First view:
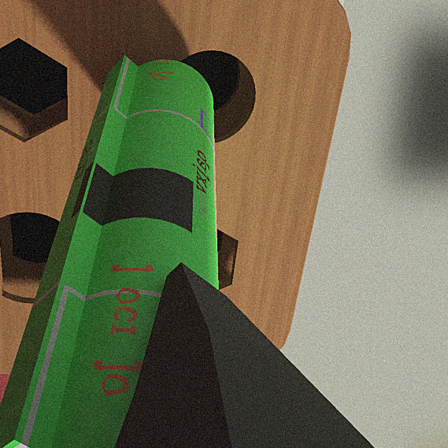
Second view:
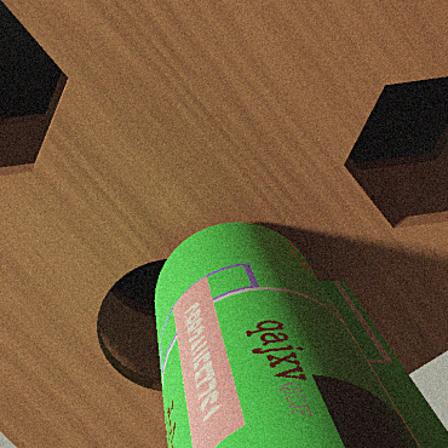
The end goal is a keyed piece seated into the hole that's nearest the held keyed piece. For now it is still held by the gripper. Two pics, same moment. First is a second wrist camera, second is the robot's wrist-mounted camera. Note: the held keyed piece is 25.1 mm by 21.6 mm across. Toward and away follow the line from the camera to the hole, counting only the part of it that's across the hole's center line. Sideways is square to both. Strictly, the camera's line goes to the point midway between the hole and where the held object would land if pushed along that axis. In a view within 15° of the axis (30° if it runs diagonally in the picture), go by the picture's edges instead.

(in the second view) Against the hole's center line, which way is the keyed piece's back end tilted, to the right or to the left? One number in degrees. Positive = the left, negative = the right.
-2
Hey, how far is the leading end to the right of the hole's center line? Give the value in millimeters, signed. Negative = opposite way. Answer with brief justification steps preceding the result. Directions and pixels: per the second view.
Leading end at [235, 301], hole at [174, 327]
Gap along the axis ≈ 4.4 mm
Pushed straight in, it lands at [232, 283]
Its miss has a component of 63.1 px to the right
Scale that way ≈ 7.22 px/mm
Offset = 63.1 / 7.22 = 8.7 mm
So: 8.7
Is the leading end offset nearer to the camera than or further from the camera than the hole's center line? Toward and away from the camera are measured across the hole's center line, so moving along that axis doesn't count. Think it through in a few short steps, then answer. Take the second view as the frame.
The second view: leading end at [235, 301], hole at [174, 327]
The first view: leading end at [164, 106], hole at [208, 99]
Let g be the gap along the axis, d the offset away from the second view's camera, and s the offset to the right in the second view
s ≈ 8.7 mm
In the second view it looks -2.7 mm out along the axis: 0.57 g + 0.82 d - 0.05 s = -2.7
In the first view it looks -3.3 mm out along the axis: 0.32 g - 0.45 d - 0.84 s = -3.3
Solving: g = 4.4 mm, d = -5.8 mm
So: nearer
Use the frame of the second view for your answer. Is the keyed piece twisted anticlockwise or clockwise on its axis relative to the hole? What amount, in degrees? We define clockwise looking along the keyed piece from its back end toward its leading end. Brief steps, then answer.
Across its leading end, its midline runs from [141, 300] to [330, 301]
Matched to the hole, that would run from [161, 356] to [311, 244]
So it's rolled about 39° clockwise
So: 39° clockwise
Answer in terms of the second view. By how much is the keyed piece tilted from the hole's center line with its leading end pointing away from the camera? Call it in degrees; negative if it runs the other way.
11
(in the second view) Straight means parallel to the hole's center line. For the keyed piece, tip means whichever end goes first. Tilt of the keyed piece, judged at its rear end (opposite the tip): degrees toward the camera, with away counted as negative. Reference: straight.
11°
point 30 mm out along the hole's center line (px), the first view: [232, 145]
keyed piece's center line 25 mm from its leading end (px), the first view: [157, 164]
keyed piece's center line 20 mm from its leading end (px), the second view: [258, 368]
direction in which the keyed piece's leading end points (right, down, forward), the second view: [0.00, -0.14, 0.99]
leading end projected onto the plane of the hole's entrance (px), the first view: [163, 100]
